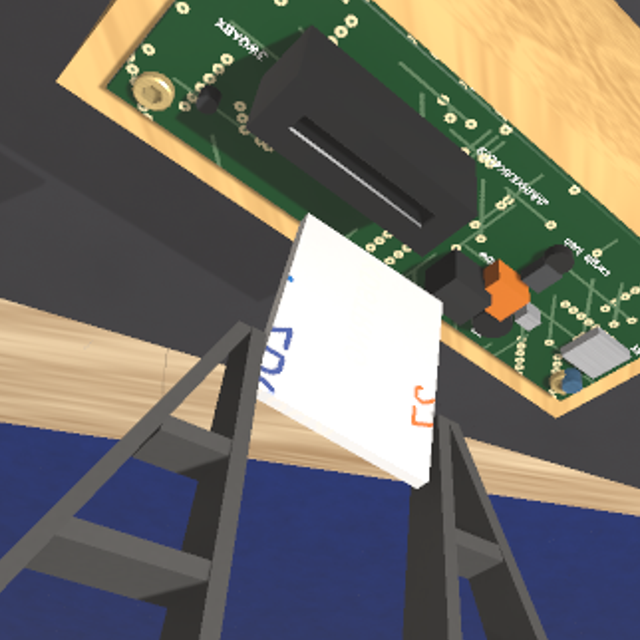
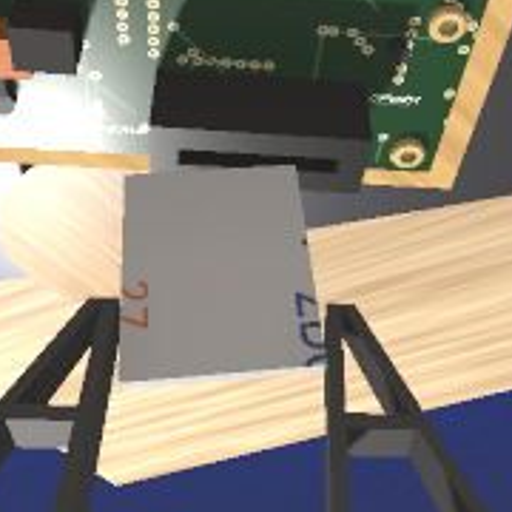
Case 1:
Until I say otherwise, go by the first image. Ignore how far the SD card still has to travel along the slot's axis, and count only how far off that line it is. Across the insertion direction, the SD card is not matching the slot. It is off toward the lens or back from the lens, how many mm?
Back from the lens, 8.9 mm.
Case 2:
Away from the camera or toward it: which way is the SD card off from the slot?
away
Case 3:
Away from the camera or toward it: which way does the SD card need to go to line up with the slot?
toward
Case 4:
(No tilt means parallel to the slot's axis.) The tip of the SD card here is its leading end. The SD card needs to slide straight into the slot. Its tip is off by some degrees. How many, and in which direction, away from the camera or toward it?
4 degrees, away from the camera.
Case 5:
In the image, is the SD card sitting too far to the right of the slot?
Yes
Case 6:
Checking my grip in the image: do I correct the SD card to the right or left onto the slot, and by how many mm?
Left, 2.6 mm
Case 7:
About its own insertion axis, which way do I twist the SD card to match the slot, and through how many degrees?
Clockwise, through 5 degrees.
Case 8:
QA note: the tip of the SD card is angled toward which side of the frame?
Right
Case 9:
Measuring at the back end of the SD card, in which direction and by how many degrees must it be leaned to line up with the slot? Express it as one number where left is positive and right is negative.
-3°
